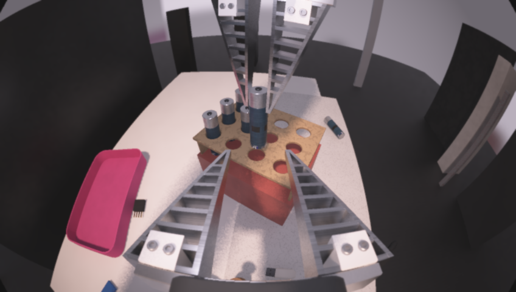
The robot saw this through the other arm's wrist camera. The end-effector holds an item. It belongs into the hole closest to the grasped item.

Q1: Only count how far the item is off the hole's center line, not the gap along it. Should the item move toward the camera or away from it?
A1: toward
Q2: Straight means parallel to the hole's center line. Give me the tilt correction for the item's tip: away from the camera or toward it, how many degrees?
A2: Away from the camera, 4.5°
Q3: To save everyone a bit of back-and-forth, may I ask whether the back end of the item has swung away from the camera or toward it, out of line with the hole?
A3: Away
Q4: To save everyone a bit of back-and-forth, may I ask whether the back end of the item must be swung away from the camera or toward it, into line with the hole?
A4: Toward
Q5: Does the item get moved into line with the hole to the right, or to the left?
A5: left
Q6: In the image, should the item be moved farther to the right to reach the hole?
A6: No
